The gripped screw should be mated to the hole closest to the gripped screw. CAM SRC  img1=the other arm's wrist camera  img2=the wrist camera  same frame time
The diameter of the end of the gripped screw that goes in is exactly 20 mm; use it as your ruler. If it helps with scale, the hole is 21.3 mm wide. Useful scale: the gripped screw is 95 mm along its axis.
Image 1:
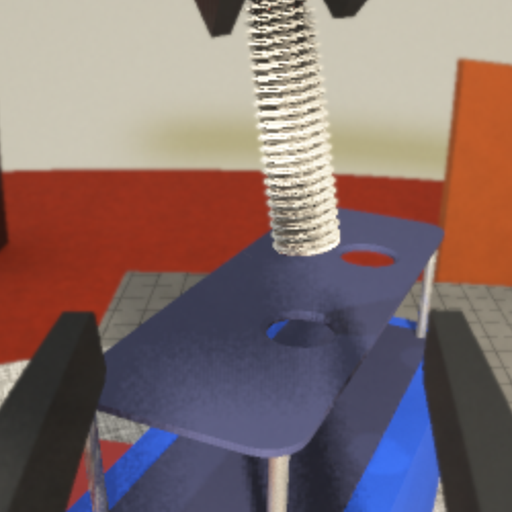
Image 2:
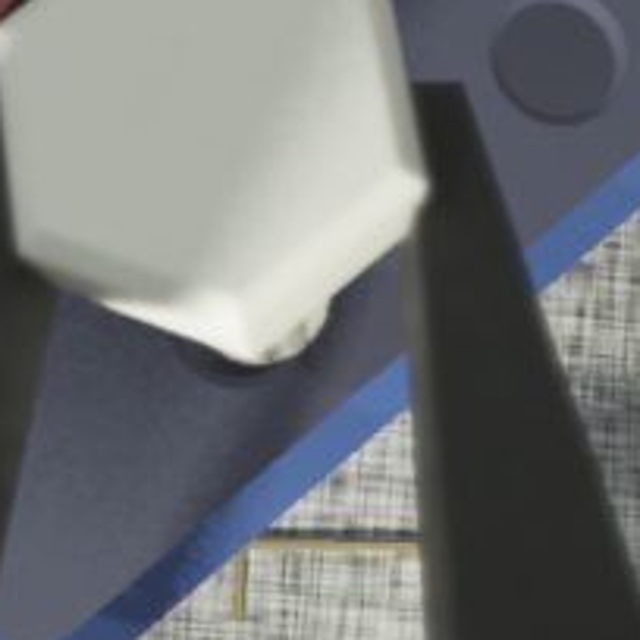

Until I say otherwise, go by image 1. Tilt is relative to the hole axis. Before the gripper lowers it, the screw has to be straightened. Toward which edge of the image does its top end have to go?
Right
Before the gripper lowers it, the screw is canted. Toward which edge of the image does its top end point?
Left
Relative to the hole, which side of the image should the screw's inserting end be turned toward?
Left
